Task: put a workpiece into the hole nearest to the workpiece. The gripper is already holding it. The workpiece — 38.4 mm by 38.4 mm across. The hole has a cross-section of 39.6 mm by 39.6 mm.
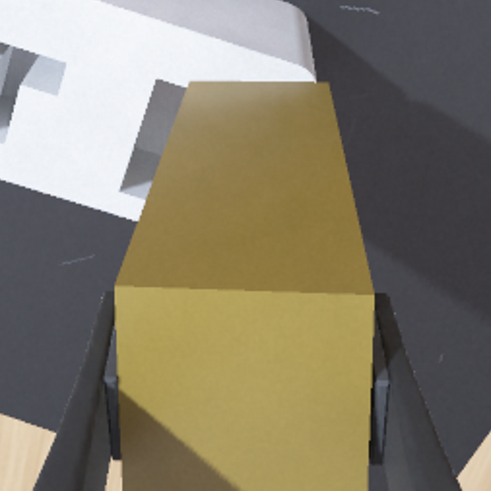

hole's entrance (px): (201, 156)
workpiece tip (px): (258, 146)
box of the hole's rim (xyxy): [118, 78, 289, 230]
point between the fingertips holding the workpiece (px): (245, 325)
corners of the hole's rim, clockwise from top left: (156, 78), (289, 120), (244, 230), (118, 191)
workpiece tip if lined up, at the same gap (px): (200, 165)
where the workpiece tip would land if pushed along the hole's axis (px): (258, 138)
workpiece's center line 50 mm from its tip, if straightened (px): (258, 256)
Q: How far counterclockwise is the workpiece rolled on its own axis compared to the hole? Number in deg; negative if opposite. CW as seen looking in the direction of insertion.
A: +19
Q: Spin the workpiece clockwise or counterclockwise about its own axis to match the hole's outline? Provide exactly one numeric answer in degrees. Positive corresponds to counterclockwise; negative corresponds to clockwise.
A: -19
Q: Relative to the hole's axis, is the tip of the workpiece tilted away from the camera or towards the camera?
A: away
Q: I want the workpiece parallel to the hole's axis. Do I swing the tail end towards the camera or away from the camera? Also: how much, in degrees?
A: away, 8°
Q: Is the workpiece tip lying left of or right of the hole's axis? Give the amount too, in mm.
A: right, 16.0 mm
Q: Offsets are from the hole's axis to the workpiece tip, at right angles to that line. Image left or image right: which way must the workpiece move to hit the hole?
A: Image left
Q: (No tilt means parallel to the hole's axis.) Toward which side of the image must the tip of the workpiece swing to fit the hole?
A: Left
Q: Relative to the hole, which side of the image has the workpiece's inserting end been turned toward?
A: Right
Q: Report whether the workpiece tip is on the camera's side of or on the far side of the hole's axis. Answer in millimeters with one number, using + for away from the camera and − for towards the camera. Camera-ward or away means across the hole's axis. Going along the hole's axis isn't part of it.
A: -7.3
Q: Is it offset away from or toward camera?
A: Toward
